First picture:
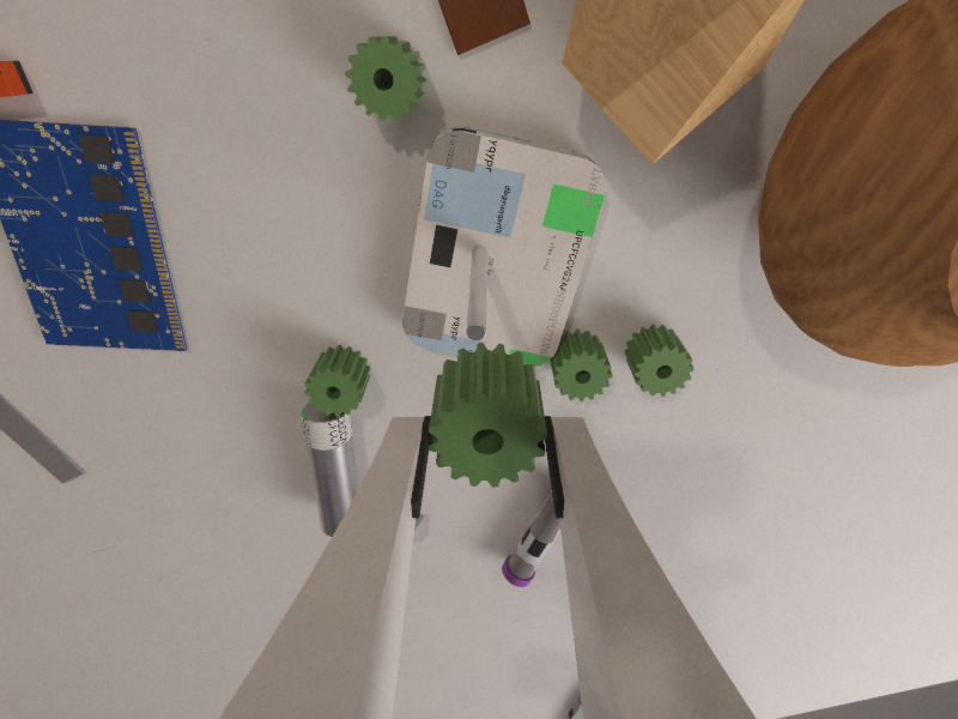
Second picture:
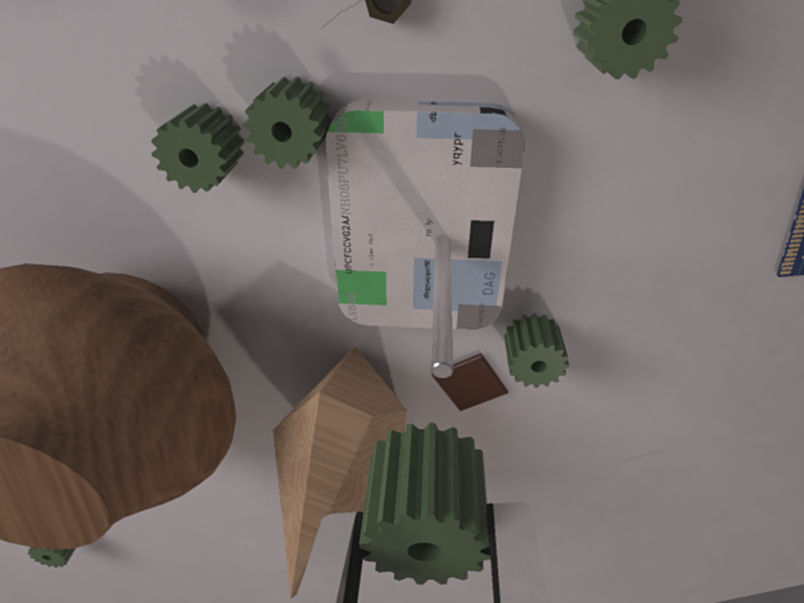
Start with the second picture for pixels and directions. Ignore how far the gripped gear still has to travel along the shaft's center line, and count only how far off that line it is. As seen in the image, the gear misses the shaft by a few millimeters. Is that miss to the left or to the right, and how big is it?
To the left, 3.2 mm
